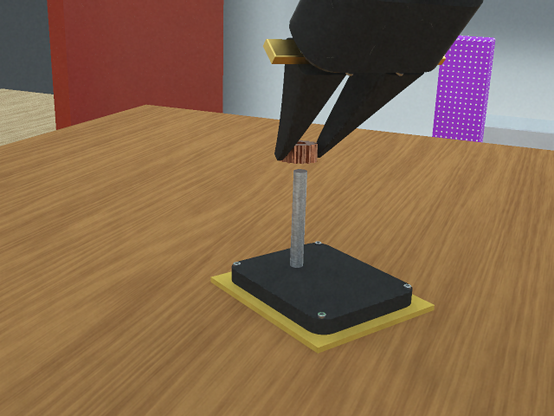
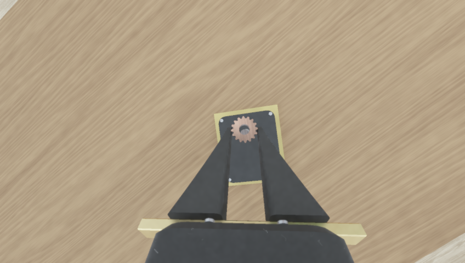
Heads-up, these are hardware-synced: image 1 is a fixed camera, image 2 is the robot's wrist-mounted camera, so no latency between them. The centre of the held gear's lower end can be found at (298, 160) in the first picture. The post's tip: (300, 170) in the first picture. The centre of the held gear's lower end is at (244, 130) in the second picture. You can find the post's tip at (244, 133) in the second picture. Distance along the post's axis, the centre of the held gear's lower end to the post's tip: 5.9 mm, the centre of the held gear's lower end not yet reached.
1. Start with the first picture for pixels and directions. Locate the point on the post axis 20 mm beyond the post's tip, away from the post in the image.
(301, 140)
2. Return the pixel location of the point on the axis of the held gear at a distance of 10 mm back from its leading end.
(298, 145)
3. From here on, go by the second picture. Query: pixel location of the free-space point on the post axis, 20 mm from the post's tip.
(243, 134)
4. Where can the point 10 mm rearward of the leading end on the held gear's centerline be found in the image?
(244, 129)
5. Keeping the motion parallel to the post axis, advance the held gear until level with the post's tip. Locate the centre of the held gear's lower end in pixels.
(244, 130)
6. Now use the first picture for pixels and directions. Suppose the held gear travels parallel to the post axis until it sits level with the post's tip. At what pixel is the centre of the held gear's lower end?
(297, 169)
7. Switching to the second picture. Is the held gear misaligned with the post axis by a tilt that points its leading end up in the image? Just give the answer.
No
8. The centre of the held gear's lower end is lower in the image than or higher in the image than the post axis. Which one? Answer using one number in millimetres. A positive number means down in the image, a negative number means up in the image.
-4
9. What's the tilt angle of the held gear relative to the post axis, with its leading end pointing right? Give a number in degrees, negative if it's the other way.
-2
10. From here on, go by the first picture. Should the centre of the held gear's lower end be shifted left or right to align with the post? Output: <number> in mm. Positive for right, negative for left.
2
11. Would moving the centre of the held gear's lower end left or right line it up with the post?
Right
